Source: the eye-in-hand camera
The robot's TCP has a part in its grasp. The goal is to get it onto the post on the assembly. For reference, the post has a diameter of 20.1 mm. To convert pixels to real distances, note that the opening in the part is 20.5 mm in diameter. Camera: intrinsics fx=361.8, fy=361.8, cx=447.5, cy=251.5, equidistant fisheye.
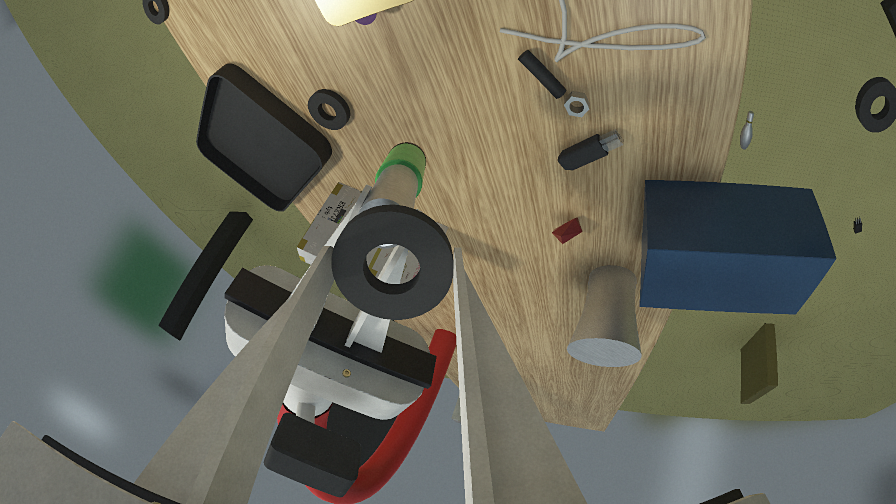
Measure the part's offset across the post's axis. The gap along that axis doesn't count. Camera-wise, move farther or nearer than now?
Nearer

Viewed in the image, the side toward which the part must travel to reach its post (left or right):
Left
